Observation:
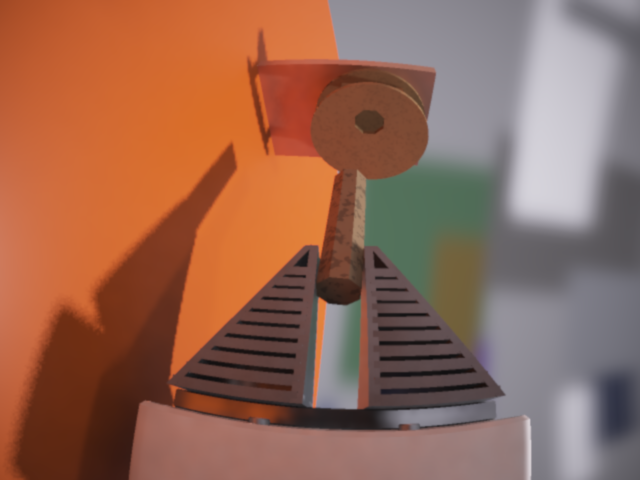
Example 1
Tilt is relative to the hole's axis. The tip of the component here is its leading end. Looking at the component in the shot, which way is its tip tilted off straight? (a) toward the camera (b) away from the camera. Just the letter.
b
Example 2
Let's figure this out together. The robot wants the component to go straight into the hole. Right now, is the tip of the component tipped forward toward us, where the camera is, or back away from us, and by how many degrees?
Back away from us, 12 degrees.
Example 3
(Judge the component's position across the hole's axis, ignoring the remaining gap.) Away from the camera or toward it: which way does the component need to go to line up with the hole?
toward
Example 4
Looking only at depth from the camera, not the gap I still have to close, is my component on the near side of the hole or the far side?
It's on the far side.
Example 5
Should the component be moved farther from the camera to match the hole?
No
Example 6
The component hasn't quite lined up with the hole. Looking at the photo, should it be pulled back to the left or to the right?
It should be pulled back to the right.
